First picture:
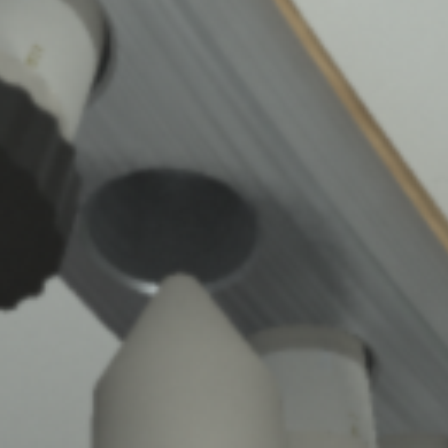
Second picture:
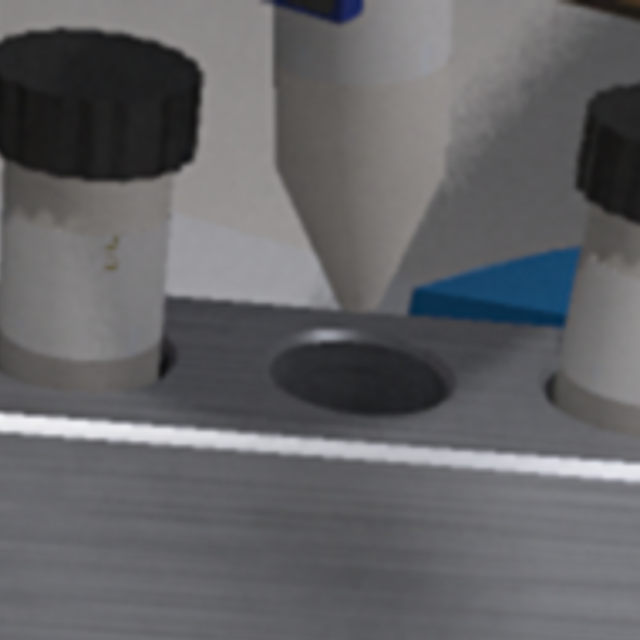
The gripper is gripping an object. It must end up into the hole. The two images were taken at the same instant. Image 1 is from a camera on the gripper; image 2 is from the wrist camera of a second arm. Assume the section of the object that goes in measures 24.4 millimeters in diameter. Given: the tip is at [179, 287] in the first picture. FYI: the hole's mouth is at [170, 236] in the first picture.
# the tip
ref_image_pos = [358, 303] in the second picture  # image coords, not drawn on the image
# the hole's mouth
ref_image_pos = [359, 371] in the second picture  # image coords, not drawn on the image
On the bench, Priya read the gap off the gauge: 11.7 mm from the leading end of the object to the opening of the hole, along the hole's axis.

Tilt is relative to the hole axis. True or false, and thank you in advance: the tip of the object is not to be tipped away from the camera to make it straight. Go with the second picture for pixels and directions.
True
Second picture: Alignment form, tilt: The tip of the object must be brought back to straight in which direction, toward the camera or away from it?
The tip must be brought back 4° toward the camera.
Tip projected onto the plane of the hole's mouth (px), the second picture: [348, 375]
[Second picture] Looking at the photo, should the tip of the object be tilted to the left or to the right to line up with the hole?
To the left.
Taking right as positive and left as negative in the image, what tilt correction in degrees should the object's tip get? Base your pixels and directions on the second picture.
-6°
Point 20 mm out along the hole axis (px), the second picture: [376, 246]
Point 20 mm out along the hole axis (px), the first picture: [159, 320]
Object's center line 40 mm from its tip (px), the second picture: [362, 36]
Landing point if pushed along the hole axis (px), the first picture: [185, 239]
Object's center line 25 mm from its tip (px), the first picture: [187, 415]
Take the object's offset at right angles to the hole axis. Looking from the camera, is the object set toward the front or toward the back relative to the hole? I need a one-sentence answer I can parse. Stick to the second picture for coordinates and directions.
It is set toward the front.
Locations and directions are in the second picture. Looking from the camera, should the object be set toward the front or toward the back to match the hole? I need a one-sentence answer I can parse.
It should be set toward the back.
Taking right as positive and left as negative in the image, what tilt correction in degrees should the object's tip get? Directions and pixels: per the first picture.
7°
